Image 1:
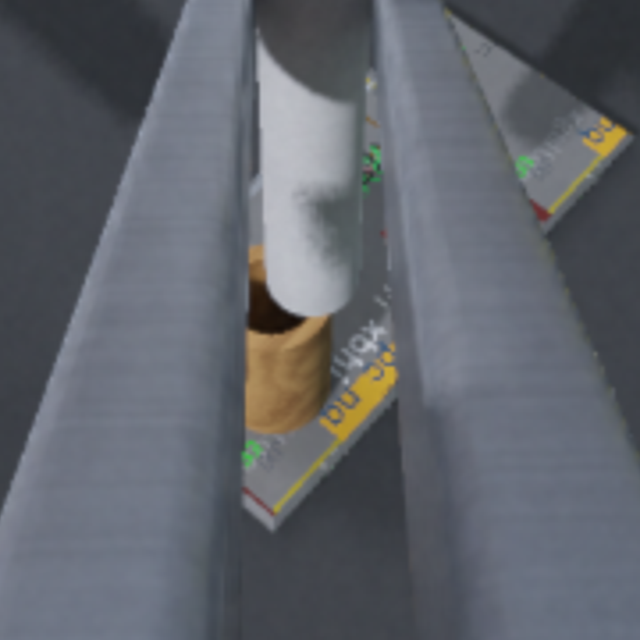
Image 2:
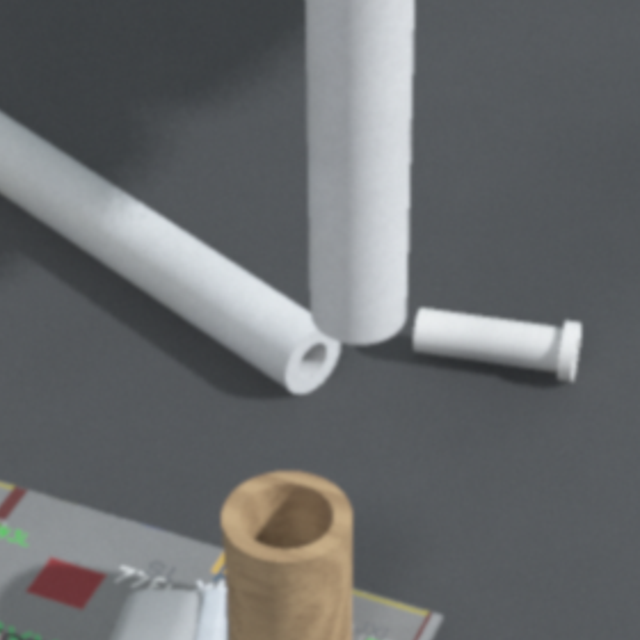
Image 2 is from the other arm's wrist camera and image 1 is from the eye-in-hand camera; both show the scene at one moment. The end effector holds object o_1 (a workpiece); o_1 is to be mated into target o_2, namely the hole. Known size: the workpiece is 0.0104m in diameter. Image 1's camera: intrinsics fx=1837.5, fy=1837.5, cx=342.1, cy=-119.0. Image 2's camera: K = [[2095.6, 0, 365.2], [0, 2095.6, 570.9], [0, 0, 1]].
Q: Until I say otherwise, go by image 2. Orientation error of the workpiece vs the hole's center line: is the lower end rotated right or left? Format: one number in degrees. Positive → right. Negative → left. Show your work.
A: Lower end at (358, 313)
30 mm back along its center line: (359, 76)
If it were straight, that would be at (359, 76)
The difference has a component of 0.0 px left
At about 10.06 px/mm, that's 0.0 / 10.06 = 0.0 mm
Its top leans asin(0.0 / 30) = 0° that way
=> 0
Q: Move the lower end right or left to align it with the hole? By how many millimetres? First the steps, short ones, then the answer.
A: Lower end at (358, 313), hole at (286, 515)
Gap along the axis ≈ 23.0 mm
Pushed straight in, it lands at (357, 467)
Its miss has a component of 71.1 px right
Scale that way ≈ 8.61 px/mm
Offset = 71.1 / 8.61 = 8.3 mm
=> left, 8.3 mm
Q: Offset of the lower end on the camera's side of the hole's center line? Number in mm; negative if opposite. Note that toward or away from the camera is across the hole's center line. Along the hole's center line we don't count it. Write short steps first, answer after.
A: Image 2: lower end at (358, 313), hole at (286, 515)
Image 1: lower end at (312, 274), hole at (272, 295)
Let g be the gap along the axis, d the offset away from image 2's camera, and s the offset to the right in image 2
s ≈ 8.3 mm
In image 2 it looks 21.9 mm out along the axis: 0.72 g + 0.7 d - 0.02 s = 21.9
In image 1 it looks 4.6 mm across the axis (right is positive): 0.94 d - 0.35 s = 4.6
Solving: g = 22.9 mm, d = 8.0 mm
=> -8.0
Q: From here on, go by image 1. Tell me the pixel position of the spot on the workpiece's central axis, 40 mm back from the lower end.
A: (312, 58)
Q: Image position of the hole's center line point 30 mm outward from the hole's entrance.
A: (267, 161)
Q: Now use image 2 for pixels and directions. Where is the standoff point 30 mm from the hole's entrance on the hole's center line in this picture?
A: (281, 309)
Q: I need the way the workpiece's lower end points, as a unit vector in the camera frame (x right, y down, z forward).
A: [-0.01, 0.70, 0.72]
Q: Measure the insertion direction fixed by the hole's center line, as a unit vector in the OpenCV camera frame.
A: [-0.01, 0.70, 0.72]
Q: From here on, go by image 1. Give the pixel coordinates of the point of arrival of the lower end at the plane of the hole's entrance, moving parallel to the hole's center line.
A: (313, 371)
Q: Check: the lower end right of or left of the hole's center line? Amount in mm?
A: right, 4.8 mm
